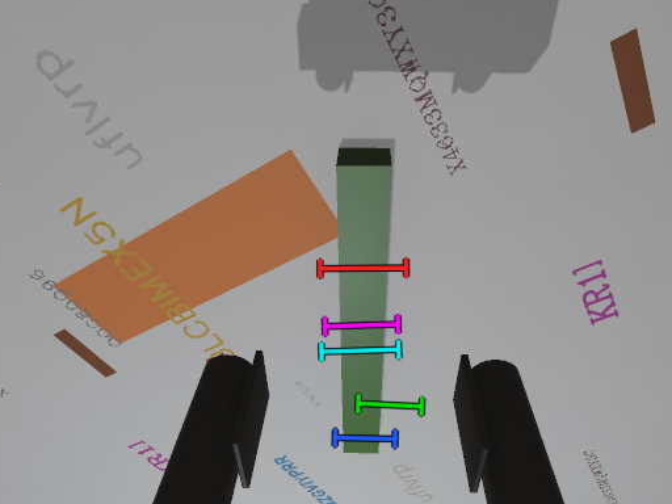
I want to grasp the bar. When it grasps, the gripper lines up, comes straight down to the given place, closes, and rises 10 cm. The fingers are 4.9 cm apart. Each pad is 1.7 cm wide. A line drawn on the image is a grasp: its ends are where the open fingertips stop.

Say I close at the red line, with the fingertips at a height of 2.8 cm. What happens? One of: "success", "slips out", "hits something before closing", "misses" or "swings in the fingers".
misses
